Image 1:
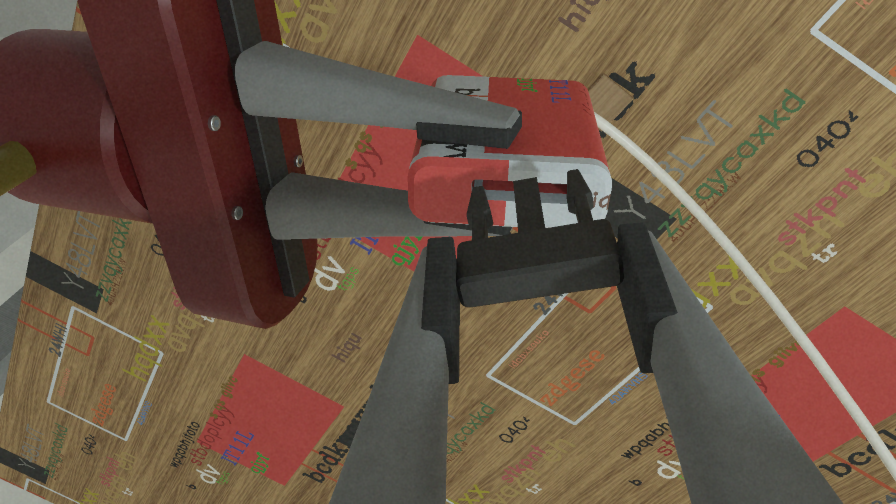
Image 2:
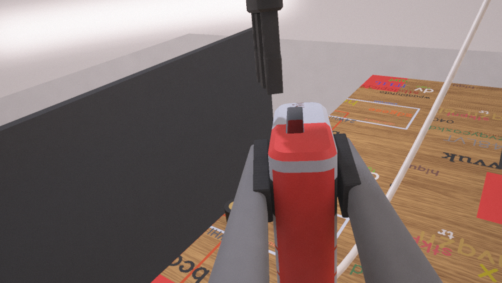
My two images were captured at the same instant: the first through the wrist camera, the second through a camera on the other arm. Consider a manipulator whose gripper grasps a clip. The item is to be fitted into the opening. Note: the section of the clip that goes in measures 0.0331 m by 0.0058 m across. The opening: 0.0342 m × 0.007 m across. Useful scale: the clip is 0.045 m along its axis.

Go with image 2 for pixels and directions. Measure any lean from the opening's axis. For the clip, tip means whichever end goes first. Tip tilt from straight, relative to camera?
2° toward the camera.

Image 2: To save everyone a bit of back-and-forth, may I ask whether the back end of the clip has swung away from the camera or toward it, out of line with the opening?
Away

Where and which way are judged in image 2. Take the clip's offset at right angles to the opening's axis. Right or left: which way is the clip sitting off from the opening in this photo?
left

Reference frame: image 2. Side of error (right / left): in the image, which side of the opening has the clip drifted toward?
Left

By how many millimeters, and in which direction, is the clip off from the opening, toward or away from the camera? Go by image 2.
1.1 mm toward the camera

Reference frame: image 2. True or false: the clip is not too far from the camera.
True
